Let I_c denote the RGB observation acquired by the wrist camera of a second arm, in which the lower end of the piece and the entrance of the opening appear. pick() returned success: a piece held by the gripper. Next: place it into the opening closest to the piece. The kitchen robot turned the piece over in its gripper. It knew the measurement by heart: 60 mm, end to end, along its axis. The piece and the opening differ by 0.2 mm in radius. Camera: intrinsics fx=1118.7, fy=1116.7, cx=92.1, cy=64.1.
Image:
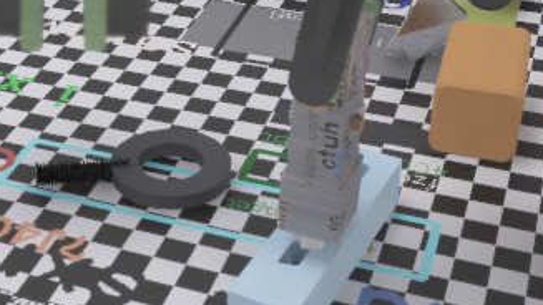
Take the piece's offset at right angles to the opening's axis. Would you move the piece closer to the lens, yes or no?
Yes
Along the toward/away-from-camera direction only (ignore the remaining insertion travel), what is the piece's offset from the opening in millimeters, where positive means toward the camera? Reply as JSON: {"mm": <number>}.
{"mm": -5.9}
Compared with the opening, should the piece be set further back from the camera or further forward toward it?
Further forward
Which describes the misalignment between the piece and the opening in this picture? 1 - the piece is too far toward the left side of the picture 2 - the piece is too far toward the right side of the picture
2
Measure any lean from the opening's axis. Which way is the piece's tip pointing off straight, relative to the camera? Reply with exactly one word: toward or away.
toward
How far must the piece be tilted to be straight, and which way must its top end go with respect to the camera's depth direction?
2 degrees, top end toward the camera
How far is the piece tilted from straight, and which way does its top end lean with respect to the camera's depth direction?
2 degrees, top end away from the camera
